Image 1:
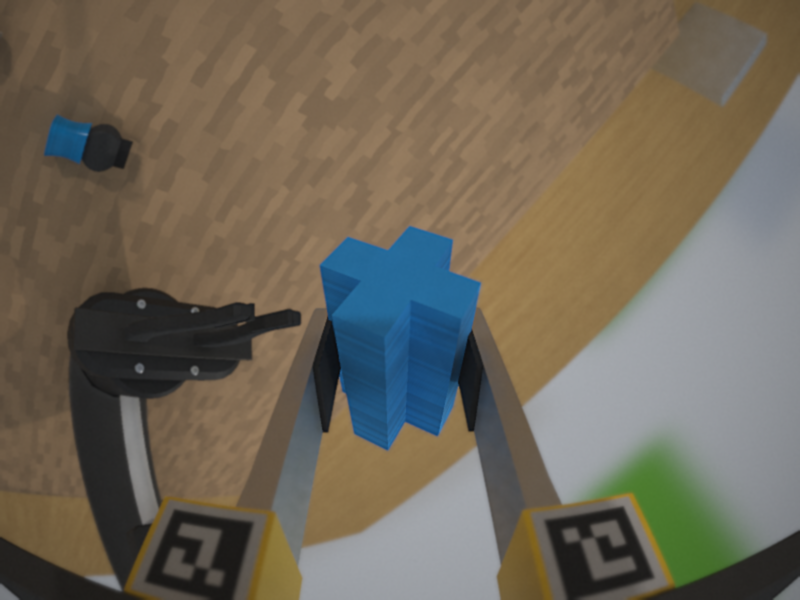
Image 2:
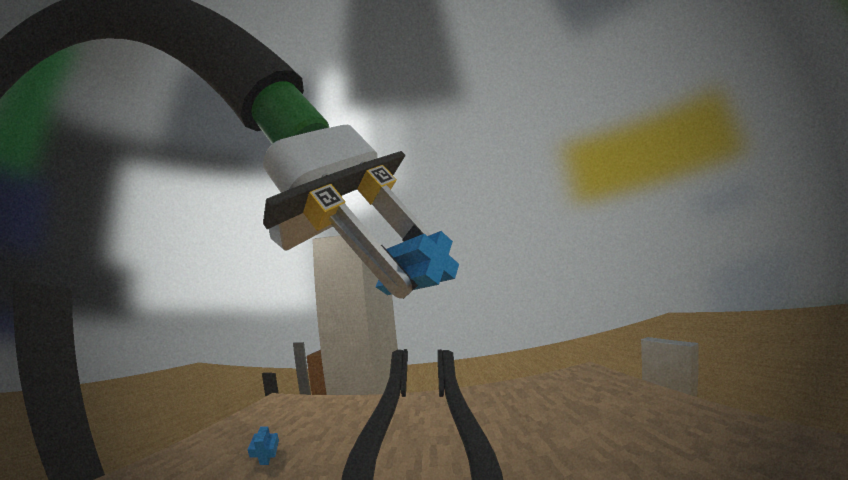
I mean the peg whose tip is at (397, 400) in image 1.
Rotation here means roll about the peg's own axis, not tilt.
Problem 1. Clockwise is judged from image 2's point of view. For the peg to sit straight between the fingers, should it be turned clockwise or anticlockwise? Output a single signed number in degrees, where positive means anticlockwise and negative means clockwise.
-28.0

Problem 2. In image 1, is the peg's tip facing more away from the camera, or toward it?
Away

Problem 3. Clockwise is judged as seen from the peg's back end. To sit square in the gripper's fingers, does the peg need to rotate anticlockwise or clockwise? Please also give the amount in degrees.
Anticlockwise, 28.0°

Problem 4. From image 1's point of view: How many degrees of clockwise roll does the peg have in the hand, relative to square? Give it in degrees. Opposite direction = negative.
28.0
